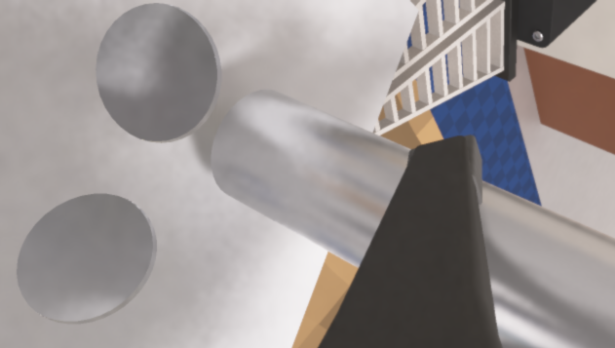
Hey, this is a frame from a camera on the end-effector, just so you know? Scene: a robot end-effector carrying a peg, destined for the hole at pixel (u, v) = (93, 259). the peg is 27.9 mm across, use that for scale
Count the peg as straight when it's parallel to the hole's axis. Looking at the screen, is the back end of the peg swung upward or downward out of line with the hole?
downward

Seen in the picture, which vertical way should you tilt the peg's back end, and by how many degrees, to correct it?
Up, 5°

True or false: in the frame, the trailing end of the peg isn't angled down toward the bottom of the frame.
False

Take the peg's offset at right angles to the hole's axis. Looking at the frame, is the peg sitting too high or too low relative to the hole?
Too high

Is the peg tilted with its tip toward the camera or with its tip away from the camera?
It's tilted 9° with its tip toward the camera.

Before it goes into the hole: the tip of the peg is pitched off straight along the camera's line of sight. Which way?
Toward the lens

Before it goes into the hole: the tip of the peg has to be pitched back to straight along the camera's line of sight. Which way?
Away from the lens

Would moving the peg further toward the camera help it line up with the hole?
Yes

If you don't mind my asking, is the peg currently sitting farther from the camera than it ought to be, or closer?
farther
